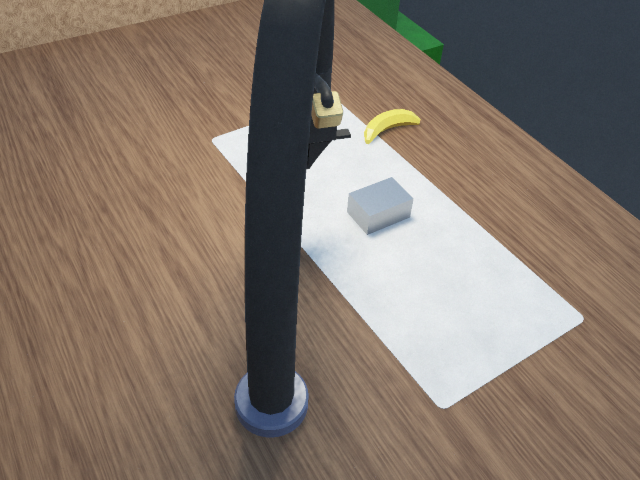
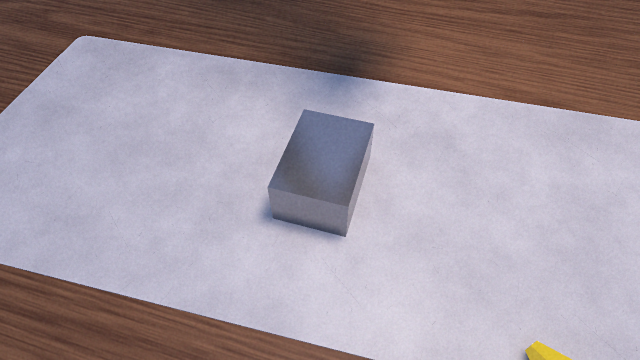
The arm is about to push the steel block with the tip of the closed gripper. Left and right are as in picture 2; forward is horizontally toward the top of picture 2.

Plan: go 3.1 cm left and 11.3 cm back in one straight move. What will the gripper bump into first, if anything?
Nothing
